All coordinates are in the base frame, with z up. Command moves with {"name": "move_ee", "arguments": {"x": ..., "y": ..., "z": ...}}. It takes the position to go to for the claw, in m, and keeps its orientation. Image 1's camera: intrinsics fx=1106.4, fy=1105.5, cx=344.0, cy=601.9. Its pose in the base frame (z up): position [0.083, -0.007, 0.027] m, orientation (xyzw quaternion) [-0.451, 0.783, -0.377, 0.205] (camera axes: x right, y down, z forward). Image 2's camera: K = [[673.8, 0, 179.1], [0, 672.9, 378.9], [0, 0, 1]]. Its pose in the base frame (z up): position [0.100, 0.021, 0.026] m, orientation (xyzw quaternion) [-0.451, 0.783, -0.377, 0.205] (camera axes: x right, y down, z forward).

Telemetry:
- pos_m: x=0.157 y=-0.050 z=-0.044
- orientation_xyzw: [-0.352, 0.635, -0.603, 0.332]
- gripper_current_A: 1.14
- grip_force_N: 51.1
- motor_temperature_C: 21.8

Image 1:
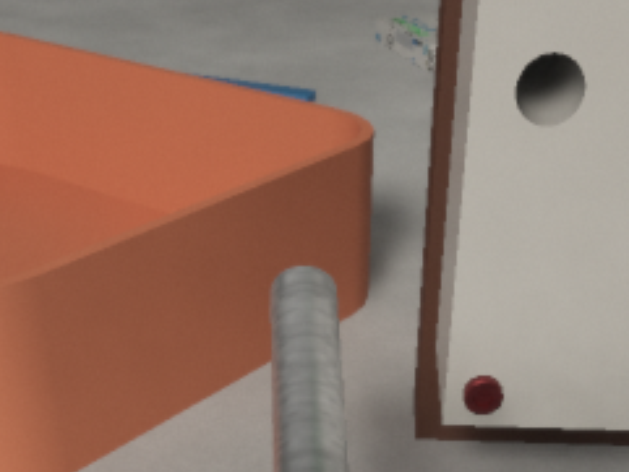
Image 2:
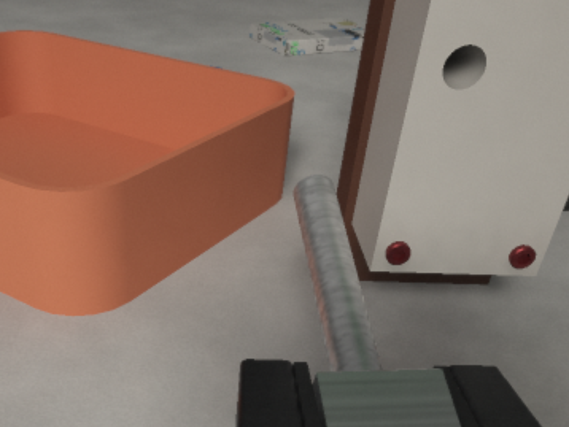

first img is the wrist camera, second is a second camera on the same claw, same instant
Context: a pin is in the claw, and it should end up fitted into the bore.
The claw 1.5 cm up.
{"name": "move_ee", "arguments": {"x": 0.157, "y": -0.050, "z": -0.029}}
